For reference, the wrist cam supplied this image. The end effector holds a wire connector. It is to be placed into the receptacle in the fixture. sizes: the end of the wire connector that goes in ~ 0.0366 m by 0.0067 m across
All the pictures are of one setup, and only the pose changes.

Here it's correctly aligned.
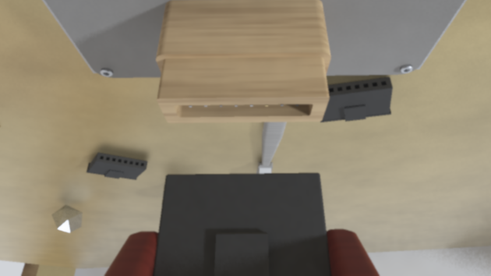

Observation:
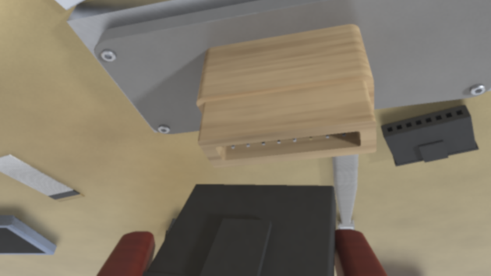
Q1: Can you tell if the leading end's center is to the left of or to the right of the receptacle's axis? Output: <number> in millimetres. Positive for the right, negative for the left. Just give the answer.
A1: -6
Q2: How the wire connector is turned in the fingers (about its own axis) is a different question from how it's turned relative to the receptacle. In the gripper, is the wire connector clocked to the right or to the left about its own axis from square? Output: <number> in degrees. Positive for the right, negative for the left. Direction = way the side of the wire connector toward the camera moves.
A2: -9.9
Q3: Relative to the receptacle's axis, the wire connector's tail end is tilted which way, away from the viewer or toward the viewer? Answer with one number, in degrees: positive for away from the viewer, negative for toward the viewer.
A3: -23.8
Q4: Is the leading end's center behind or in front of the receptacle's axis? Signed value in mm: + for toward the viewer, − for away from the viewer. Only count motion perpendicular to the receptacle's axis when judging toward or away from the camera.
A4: -8
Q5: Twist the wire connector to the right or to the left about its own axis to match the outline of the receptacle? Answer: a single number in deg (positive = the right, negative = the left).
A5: -0.4
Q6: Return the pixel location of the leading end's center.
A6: (262, 194)
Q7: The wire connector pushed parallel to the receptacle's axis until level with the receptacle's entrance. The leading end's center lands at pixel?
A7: (263, 162)

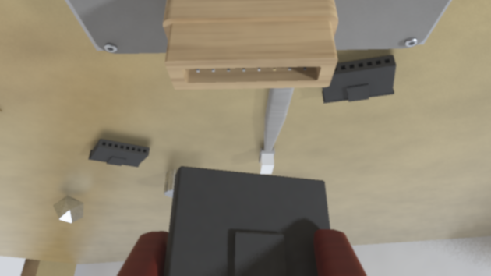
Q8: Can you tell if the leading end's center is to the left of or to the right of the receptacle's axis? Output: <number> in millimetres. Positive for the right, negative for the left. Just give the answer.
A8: 0
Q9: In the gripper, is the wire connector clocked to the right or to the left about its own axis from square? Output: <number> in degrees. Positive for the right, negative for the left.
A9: 19.9
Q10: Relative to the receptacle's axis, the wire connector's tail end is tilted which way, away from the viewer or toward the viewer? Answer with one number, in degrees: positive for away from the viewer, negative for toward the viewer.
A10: -0.4
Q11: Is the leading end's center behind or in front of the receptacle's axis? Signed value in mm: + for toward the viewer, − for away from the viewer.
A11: -6
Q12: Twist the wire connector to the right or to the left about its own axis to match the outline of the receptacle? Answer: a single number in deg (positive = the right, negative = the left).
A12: -19.9
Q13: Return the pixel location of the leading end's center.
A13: (252, 177)
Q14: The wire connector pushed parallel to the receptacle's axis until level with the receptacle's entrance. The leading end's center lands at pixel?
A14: (251, 85)

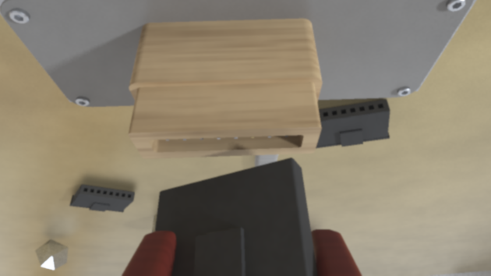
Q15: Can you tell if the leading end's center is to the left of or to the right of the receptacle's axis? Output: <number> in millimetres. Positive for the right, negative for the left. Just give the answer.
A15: 0
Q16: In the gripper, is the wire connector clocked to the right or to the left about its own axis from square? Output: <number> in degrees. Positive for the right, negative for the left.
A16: -24.5
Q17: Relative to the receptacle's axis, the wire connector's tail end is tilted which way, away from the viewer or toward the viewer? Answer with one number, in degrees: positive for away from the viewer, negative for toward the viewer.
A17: -3.4
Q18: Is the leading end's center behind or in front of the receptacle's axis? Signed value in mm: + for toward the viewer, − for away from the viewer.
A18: -6
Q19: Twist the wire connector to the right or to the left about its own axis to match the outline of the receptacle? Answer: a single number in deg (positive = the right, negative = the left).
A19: 24.3
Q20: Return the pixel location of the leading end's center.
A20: (228, 179)
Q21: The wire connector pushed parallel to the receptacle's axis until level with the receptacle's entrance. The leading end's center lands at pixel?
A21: (228, 154)

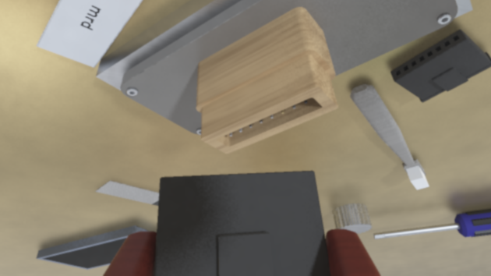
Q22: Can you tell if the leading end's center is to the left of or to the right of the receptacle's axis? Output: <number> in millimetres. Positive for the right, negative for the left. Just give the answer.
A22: -9
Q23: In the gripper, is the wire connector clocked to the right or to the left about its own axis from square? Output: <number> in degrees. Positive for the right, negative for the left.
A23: 8.3
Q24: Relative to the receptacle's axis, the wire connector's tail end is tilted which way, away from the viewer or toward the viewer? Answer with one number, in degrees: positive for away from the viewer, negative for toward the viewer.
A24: 9.6
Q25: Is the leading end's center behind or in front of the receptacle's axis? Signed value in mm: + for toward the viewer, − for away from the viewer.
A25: 17
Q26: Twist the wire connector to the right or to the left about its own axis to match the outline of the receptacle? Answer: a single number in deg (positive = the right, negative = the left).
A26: -42.4
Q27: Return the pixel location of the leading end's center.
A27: (238, 176)
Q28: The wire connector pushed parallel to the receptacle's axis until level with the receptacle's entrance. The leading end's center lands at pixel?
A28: (234, 96)

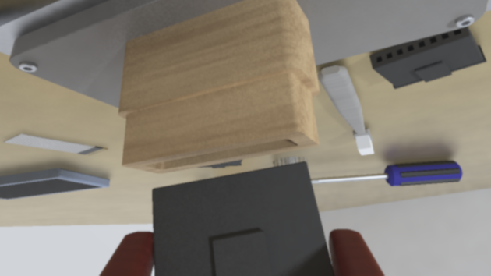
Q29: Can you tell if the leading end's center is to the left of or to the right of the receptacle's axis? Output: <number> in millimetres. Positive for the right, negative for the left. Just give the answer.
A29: 3
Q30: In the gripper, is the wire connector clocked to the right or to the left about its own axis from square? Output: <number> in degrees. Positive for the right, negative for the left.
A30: -0.1
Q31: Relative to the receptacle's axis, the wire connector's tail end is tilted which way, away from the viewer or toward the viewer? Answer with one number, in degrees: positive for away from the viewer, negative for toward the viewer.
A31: -3.6
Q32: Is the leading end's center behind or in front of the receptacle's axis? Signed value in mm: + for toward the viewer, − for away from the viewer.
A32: -6
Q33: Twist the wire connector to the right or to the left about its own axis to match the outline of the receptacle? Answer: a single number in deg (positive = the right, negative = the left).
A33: -24.9
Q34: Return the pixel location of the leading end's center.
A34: (231, 177)
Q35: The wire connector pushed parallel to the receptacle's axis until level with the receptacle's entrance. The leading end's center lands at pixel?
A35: (230, 161)

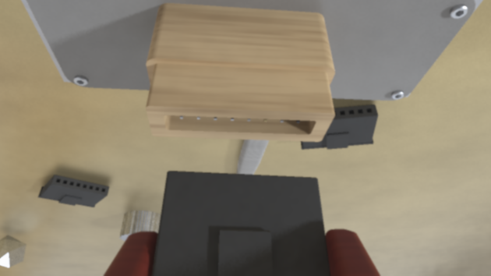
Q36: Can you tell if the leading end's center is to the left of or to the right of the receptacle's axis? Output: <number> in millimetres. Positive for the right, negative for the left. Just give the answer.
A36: 1
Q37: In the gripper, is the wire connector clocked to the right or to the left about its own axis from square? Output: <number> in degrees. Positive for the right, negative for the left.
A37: 9.2
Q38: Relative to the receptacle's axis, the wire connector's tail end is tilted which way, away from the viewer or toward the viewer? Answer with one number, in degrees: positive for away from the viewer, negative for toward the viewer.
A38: -1.0
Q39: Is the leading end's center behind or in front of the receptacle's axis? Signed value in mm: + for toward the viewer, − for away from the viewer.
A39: -8
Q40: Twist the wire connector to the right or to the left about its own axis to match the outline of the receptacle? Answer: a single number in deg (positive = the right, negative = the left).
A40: -2.8
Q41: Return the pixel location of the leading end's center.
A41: (242, 179)
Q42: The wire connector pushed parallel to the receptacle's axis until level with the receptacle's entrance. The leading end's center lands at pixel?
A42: (243, 140)

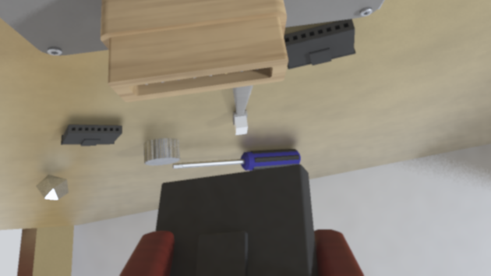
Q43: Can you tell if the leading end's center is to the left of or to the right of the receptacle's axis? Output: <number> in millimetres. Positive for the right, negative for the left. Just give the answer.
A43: 5
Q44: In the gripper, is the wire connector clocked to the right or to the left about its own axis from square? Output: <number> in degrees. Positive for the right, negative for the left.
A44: -21.3
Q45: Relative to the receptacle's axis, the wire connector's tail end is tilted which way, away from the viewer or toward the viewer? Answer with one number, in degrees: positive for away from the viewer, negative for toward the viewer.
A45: -9.1
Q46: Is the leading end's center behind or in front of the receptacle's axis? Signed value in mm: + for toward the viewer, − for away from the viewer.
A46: -3
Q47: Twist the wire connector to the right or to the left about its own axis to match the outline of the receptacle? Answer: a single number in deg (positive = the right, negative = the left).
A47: 21.3
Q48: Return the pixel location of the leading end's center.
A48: (232, 177)
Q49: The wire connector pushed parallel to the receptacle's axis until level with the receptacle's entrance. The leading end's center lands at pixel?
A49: (221, 84)
